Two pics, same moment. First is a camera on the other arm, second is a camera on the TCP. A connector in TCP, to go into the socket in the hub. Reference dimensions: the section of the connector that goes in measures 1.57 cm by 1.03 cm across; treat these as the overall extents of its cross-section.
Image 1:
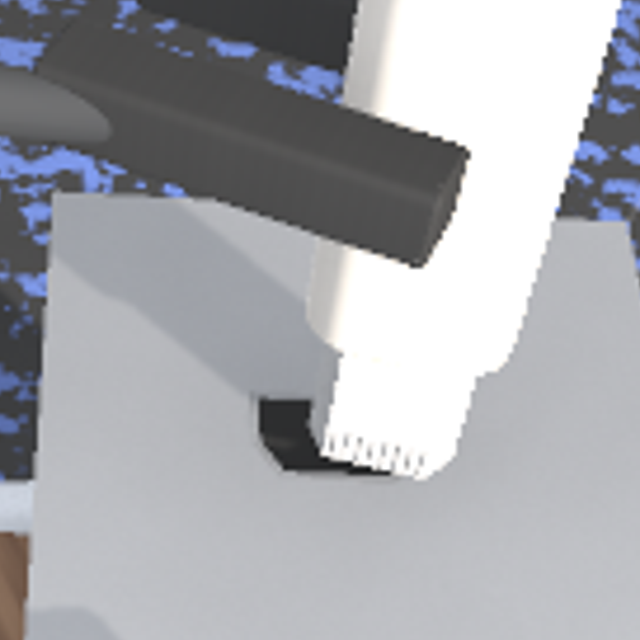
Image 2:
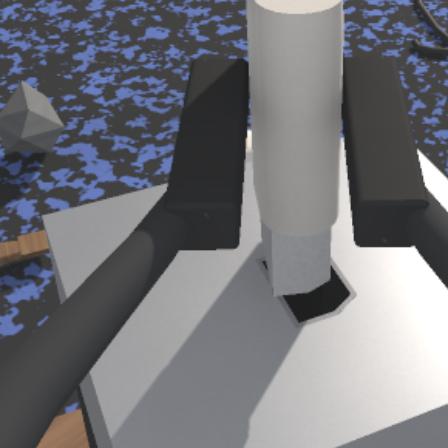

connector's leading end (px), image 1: [381, 435]
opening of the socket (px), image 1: [335, 437]
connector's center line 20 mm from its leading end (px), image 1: [418, 282]
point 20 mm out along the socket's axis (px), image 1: [367, 284]
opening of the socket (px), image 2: [308, 281]
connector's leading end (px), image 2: [295, 262]
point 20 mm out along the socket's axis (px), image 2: [308, 191]
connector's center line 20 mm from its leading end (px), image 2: [294, 172]
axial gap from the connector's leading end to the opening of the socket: 0.04 cm
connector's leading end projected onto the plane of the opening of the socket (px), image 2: [295, 264]
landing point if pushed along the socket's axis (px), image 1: [380, 438]
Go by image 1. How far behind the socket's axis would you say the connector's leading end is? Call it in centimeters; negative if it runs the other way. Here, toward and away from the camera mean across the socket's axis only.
0.13
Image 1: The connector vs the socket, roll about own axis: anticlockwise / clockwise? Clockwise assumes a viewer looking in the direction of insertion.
clockwise
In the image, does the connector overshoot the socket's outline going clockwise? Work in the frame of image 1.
Yes.
